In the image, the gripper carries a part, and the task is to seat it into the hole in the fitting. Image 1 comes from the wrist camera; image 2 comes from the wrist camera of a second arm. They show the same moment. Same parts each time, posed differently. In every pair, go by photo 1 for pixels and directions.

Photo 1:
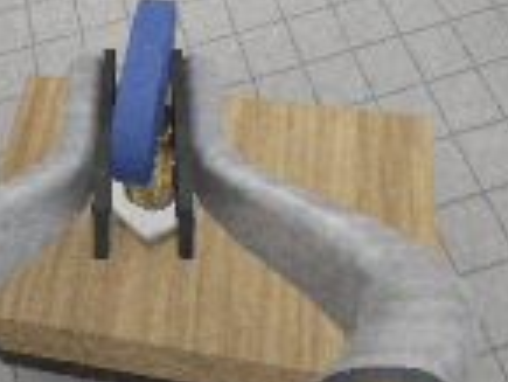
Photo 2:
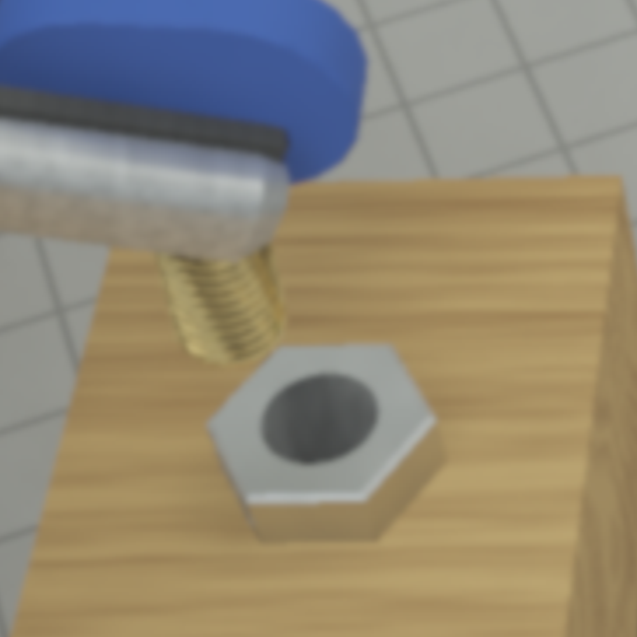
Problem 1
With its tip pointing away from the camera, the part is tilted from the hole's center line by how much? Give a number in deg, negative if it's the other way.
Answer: -2
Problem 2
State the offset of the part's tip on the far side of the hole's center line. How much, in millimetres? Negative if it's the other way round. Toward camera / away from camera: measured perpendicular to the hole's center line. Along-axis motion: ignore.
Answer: -3.8
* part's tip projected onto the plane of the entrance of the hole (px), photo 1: (154, 208)

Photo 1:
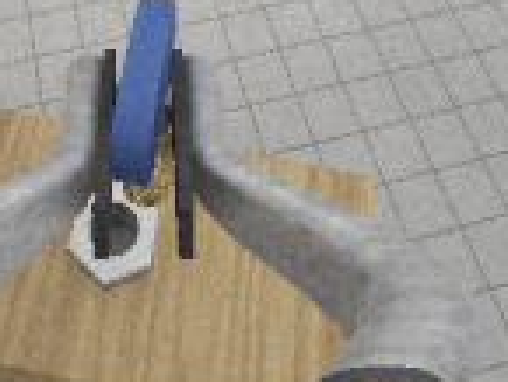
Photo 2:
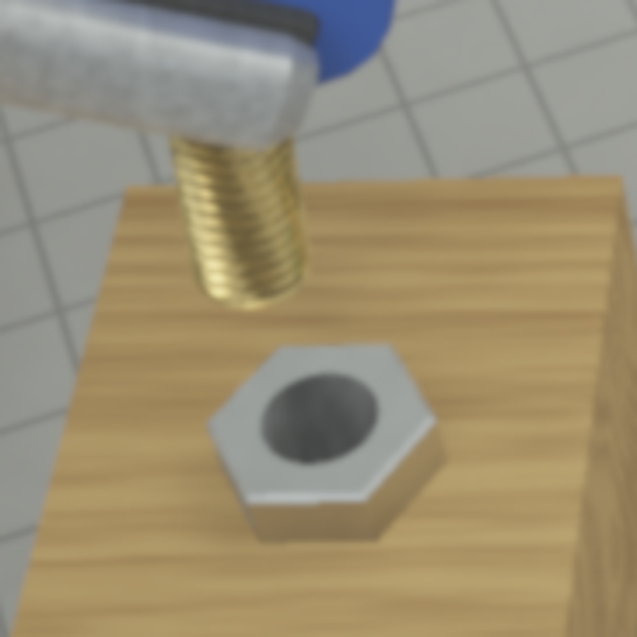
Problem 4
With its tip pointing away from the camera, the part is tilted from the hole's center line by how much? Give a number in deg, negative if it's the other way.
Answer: -6
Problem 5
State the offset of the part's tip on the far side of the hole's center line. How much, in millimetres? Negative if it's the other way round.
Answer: -0.4
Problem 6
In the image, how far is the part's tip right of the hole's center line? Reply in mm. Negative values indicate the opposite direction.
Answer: 5.5
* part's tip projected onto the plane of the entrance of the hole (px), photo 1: (145, 229)
